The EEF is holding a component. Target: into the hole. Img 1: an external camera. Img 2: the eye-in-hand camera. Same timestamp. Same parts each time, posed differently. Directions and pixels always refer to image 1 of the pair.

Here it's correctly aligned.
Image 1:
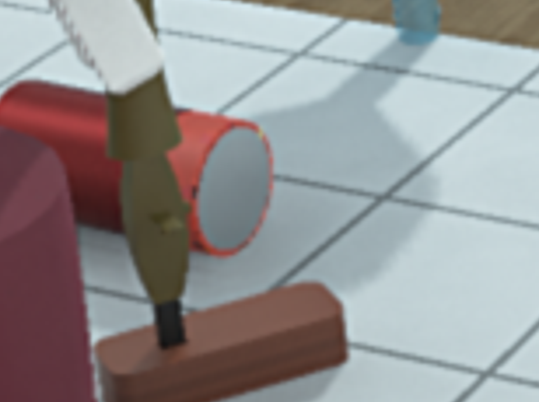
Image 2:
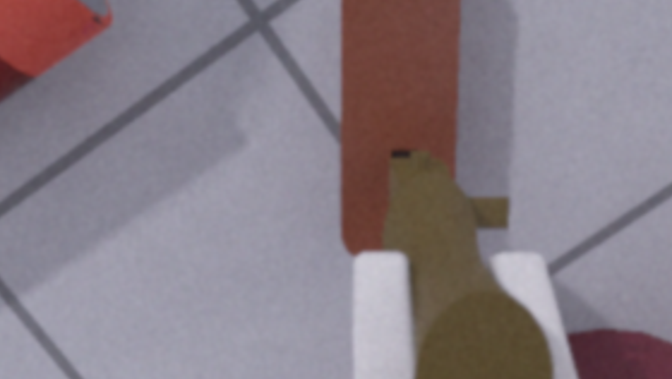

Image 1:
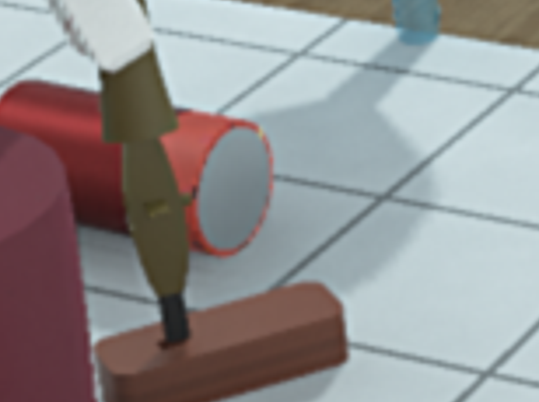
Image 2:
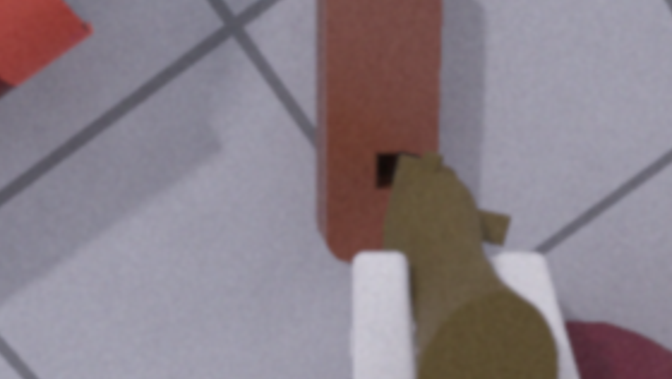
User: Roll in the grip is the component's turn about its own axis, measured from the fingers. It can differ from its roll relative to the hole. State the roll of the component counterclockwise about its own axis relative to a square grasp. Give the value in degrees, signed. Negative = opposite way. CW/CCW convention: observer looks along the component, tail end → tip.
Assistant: -12
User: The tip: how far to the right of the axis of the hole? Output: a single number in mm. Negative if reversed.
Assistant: 1.1
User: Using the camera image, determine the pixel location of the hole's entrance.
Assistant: (172, 342)

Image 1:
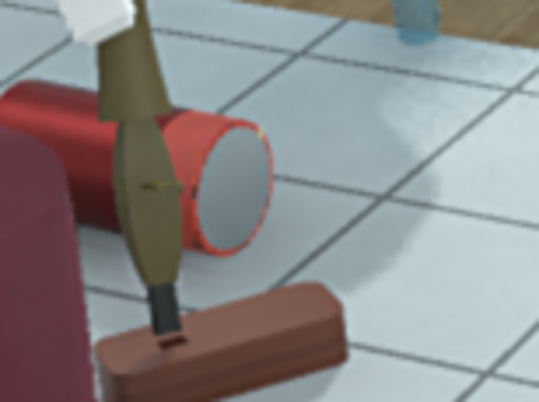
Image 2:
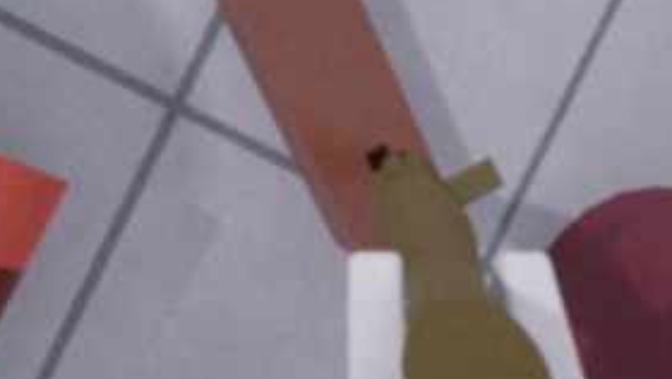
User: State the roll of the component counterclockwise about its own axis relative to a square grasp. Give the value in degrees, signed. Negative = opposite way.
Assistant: 29
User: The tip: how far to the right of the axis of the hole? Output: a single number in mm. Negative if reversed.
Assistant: -0.5
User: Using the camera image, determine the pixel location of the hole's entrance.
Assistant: (172, 342)

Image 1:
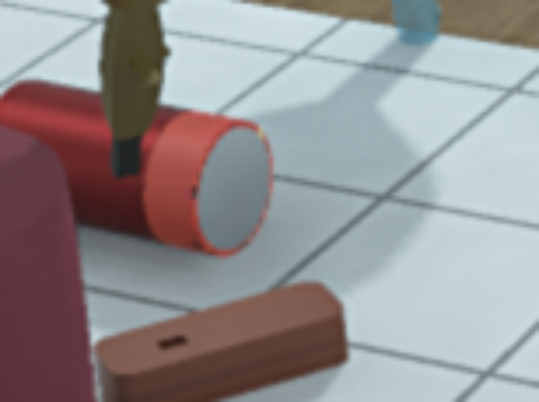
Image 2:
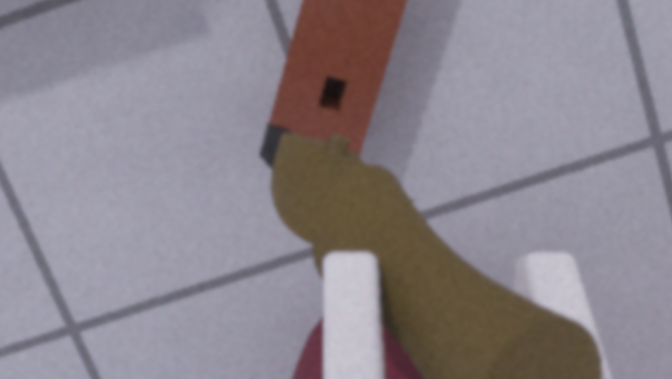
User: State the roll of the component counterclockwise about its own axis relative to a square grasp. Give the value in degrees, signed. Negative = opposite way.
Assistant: -16
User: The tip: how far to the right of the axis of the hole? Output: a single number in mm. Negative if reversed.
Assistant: -3.8
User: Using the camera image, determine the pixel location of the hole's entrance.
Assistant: (172, 342)

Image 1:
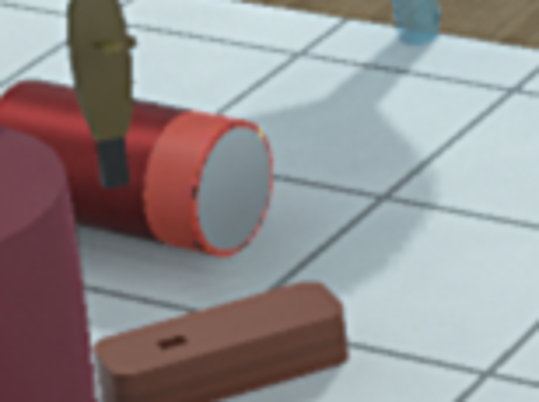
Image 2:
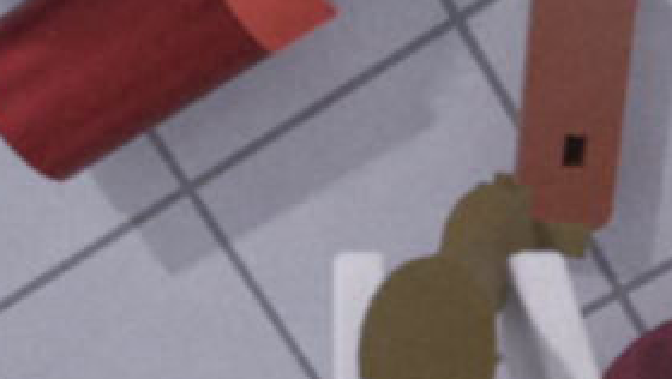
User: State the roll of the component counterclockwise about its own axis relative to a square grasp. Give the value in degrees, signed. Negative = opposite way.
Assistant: -4
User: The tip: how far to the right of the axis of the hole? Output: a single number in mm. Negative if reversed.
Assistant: -5.7
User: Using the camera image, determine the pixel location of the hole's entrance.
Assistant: (172, 342)

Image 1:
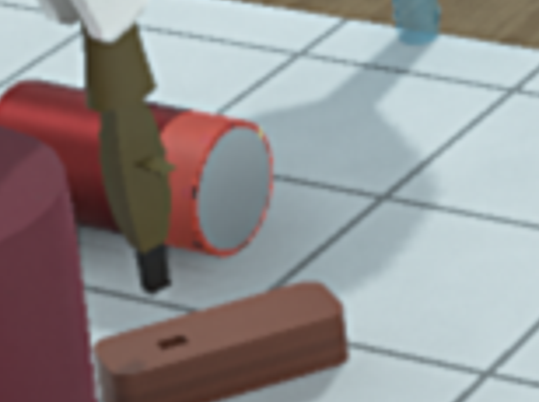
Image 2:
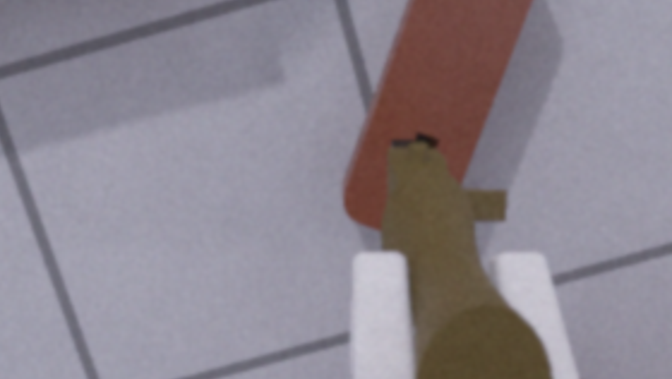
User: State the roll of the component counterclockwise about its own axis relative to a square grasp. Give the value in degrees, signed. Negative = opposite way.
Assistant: 0
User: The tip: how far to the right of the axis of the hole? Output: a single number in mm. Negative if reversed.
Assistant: -1.3
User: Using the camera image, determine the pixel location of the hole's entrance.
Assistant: (172, 342)
